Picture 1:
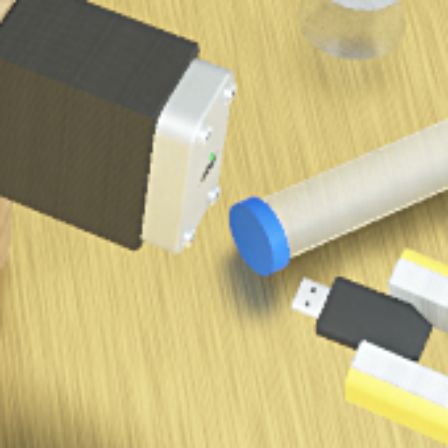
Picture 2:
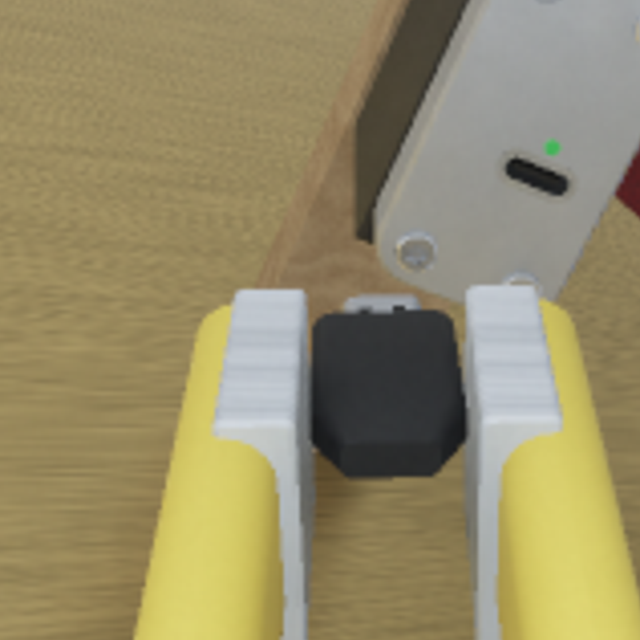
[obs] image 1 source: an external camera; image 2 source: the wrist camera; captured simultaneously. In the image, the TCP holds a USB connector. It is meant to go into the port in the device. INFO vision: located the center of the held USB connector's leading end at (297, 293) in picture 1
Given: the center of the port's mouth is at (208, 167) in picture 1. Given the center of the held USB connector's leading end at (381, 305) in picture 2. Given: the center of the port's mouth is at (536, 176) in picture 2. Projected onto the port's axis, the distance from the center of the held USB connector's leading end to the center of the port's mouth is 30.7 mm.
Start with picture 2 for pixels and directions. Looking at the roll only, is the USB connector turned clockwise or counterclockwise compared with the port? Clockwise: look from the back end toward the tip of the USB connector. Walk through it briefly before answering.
Across its tip, its midline runs from (343, 306) to (419, 304)
Matched to the port, that would run from (346, 292) to (416, 318)
So it's rolled about 24° counterclockwise
So: counterclockwise
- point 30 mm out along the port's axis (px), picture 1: (327, 214)
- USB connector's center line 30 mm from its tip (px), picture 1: (420, 341)
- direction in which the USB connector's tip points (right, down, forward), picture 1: [-0.86, -0.33, 0.39]
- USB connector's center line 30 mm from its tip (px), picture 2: (390, 453)
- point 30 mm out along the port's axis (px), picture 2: (566, 283)
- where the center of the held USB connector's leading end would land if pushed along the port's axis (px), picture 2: (377, 193)
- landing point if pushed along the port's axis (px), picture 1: (175, 243)
